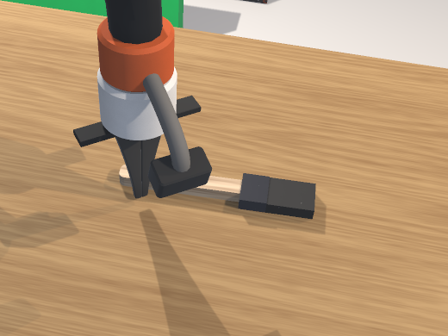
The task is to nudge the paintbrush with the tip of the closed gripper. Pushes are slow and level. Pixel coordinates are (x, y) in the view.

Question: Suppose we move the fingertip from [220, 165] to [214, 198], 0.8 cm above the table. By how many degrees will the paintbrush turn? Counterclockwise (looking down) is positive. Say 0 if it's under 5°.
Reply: 21
